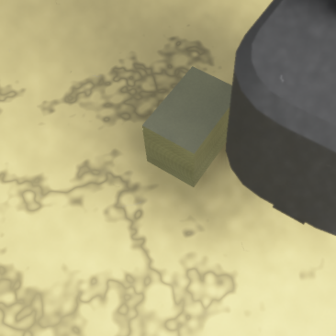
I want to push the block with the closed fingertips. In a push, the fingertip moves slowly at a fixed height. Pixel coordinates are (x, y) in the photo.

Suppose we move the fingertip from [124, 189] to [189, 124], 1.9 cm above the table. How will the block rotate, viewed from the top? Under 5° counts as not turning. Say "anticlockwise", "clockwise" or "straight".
straight
